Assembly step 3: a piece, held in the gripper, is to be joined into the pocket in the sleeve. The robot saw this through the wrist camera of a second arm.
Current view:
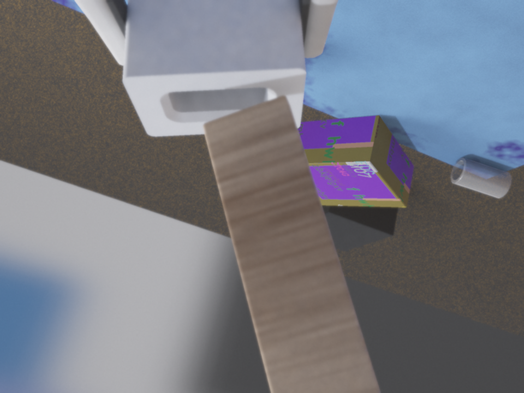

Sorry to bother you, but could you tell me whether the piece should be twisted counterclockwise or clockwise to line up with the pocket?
Clockwise

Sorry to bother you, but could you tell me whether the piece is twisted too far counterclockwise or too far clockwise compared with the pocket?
Counterclockwise

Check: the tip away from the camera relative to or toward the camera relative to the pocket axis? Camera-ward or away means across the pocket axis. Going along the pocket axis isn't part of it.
Toward

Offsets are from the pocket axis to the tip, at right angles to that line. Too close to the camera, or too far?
Too close.
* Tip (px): (246, 113)

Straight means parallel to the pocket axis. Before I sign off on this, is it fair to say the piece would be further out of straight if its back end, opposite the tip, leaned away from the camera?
Yes

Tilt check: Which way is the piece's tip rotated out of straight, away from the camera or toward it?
The tip is rotated 4.7° toward the camera.
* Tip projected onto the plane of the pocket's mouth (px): (245, 94)
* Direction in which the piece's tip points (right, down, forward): [-0.26, -0.93, 0.27]
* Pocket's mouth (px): (219, 106)

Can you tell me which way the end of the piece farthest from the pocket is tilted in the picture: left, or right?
Right

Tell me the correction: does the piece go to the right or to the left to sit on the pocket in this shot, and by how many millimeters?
To the left, 5 millimeters

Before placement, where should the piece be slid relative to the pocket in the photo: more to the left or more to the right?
It should be slid more to the left.
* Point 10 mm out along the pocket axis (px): (220, 149)
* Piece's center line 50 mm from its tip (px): (321, 374)

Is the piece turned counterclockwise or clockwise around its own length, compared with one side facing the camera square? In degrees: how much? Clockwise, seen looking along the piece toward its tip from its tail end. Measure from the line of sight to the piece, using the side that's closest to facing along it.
Counterclockwise, 8.0 deg
